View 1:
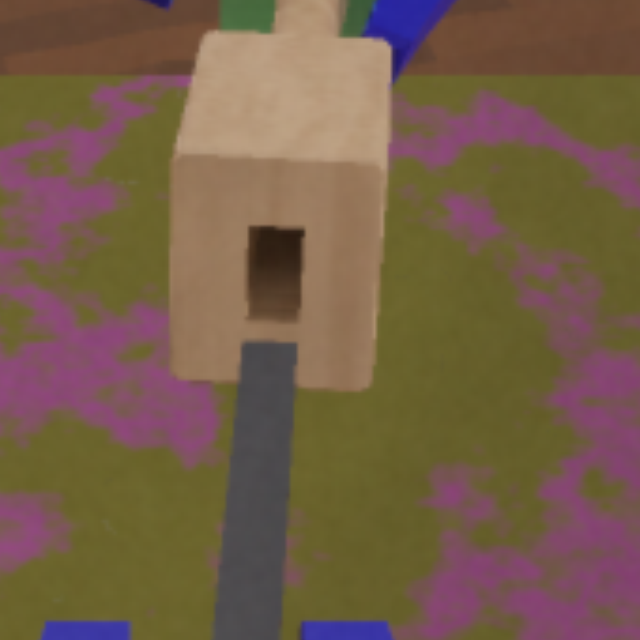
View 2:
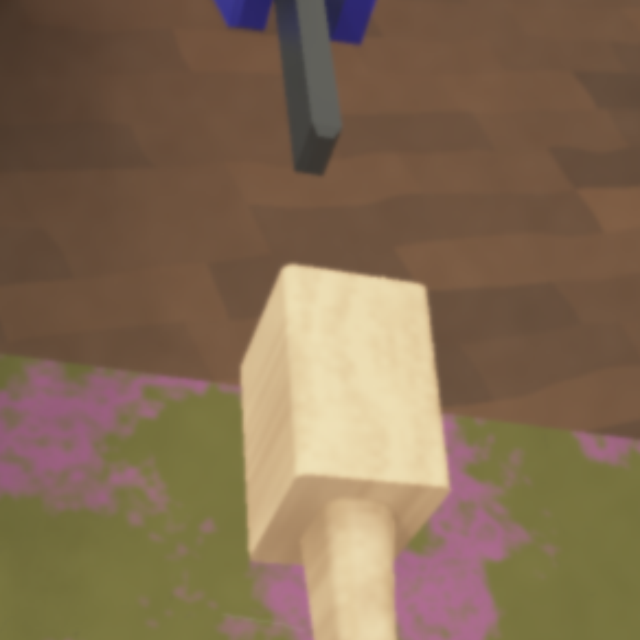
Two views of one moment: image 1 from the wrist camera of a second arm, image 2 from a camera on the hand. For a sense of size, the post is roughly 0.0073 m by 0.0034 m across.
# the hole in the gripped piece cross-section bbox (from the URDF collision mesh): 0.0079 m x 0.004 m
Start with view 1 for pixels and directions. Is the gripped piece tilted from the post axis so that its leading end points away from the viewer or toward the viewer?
toward
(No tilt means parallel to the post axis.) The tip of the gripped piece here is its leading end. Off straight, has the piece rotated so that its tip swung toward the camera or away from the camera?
Toward the camera
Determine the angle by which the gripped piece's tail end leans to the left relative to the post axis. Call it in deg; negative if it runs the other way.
-1
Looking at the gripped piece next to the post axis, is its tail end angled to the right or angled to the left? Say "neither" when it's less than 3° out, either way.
neither
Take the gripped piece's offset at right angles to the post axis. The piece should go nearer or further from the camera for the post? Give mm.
Nearer, 4.0 mm.
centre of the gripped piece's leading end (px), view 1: [274, 275]
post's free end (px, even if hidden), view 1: [268, 382]
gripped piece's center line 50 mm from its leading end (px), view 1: [306, 29]
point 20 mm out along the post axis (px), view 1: [280, 230]
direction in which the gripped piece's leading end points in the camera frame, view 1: [-0.11, 0.50, -0.86]
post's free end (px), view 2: [318, 156]
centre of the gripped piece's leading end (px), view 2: [329, 328]
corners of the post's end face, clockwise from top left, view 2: [318, 135], [333, 138], [319, 175], [304, 173]
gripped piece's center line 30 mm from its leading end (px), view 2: [350, 587]
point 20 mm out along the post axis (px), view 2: [337, 300]
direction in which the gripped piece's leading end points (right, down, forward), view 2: [-0.08, -0.92, 0.39]
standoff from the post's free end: 20.5 mm
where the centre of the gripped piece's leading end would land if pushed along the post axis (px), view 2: [311, 182]
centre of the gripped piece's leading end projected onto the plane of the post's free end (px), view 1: [261, 434]
